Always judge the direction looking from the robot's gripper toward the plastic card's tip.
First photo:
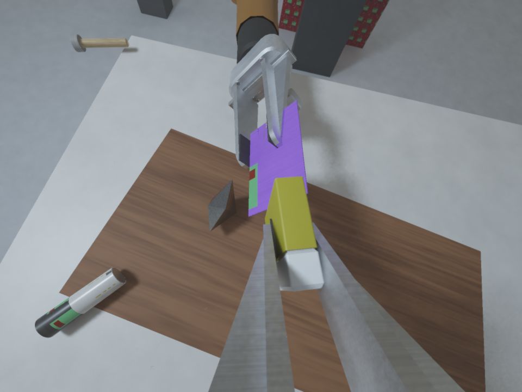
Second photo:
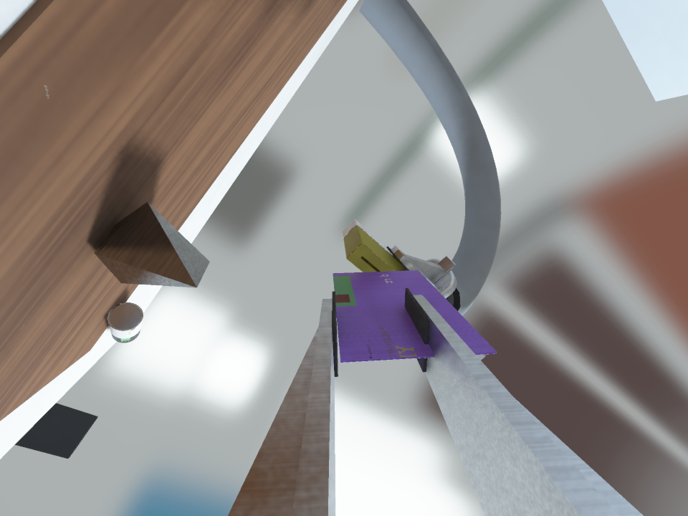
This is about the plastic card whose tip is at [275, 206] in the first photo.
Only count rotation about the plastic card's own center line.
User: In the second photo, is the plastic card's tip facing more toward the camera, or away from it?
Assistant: away

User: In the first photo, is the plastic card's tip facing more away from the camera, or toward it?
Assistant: toward
